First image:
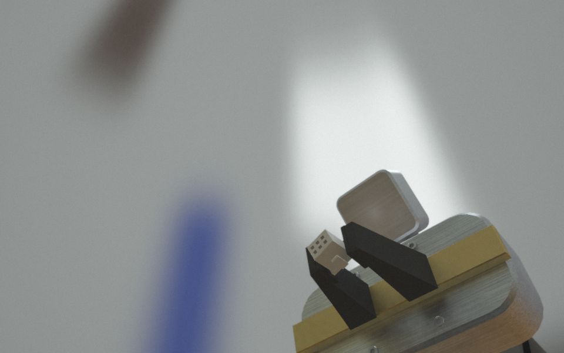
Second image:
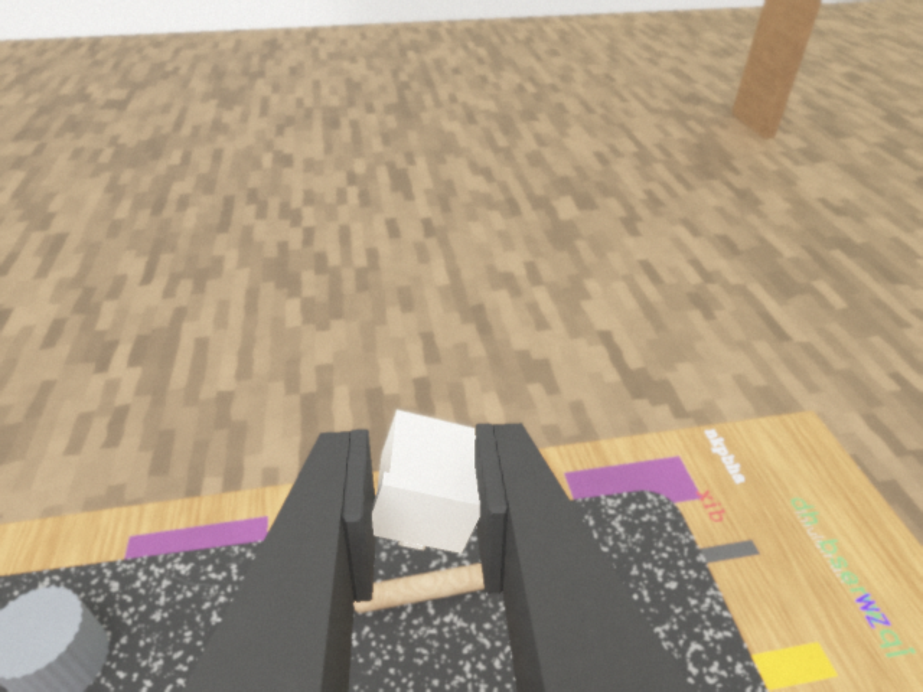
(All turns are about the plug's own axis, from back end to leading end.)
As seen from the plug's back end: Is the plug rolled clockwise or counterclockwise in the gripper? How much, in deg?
Clockwise, 18 degrees
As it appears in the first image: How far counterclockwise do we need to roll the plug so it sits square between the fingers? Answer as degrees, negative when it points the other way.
-18
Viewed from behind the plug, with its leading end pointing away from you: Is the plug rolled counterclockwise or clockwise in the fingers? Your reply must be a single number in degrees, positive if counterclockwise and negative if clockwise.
-18
